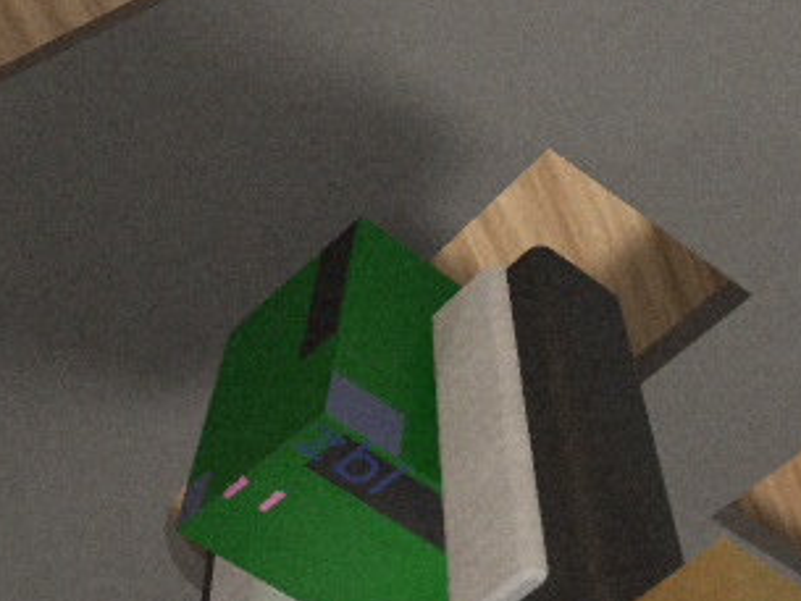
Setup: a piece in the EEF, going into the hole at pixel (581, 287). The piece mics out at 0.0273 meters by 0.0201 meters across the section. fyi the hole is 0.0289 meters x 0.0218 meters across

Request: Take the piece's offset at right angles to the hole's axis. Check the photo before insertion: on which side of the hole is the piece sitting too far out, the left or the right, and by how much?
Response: The left, 17.9 mm

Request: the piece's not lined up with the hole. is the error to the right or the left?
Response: to the left

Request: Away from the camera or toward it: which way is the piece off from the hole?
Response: toward

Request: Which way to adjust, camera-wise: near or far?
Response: Far.

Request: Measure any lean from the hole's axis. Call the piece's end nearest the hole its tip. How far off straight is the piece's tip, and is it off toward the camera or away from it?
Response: 2°, toward the camera

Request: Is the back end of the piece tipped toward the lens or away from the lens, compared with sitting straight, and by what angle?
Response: Away from the lens, 2°

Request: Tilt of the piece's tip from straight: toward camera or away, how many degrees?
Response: Toward, 2°

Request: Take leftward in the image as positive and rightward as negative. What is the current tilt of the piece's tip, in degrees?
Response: -4°

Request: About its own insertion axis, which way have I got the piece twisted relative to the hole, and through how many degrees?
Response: Clockwise, through 2 degrees.

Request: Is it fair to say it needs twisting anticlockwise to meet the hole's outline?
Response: Yes

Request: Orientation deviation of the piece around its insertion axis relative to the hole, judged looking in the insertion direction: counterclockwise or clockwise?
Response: clockwise
